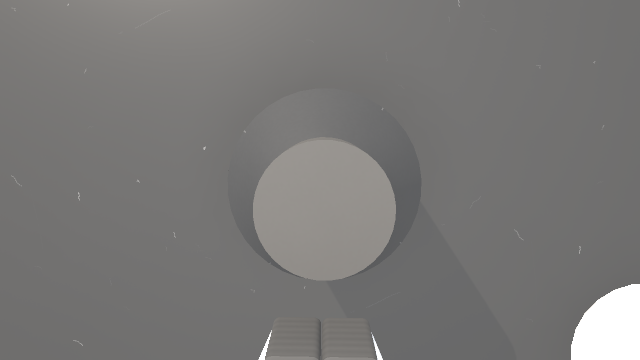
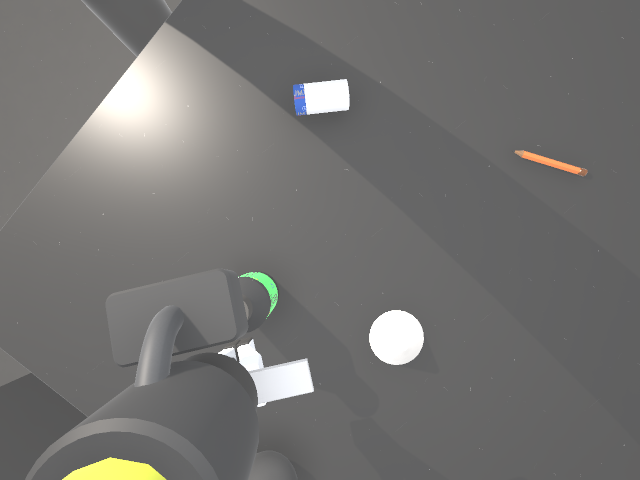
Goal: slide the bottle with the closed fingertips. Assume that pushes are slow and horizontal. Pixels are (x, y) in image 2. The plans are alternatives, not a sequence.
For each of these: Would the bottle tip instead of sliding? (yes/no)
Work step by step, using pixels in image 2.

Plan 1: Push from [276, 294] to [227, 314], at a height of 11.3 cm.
Center of mass: [248, 300]
The push is 11.3 cm up, and the edge of the base is 2.6 cm past the center of mass.
Tipping takes table friction over about 0.2, and most tables have more.
Answer: yes

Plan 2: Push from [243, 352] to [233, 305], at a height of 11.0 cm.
Center of mass: [248, 300]
The push is 11.0 cm up, and the edge of the base is 2.6 cm past the center of mass.
Tipping takes table friction over about 0.2, and most tables have more.
Answer: yes
